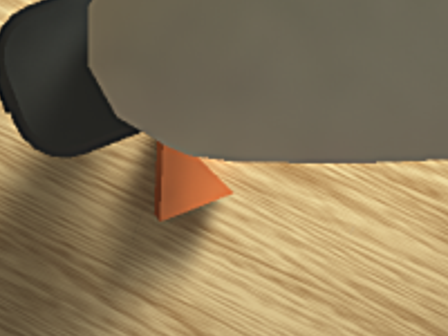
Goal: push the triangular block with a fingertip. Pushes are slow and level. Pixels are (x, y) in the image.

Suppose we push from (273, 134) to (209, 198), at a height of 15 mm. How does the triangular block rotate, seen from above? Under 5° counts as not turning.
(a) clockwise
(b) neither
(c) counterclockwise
a
